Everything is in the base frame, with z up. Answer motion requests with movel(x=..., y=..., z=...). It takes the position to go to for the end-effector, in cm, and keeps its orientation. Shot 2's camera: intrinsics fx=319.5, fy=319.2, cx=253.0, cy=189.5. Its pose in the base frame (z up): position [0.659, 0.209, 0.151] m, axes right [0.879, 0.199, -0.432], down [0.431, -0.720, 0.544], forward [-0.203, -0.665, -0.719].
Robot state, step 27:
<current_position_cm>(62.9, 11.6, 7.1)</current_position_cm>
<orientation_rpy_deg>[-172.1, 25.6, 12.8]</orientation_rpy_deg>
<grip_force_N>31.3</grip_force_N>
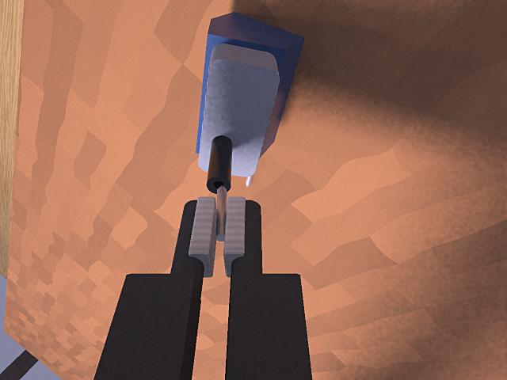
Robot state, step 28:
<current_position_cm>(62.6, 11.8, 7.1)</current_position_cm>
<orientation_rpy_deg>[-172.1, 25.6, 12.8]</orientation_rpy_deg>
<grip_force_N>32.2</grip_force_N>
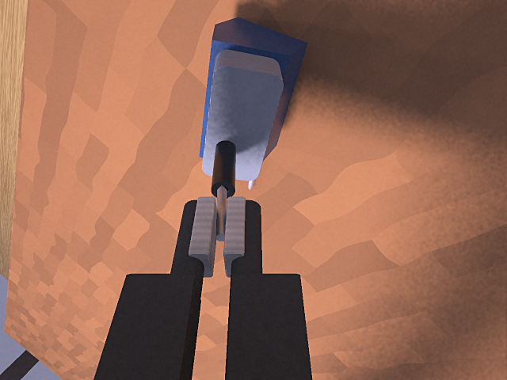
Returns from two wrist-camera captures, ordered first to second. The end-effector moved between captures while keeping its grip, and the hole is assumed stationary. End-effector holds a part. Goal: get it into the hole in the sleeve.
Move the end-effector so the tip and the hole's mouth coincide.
movel(x=62.6, y=11.4, z=6.9)
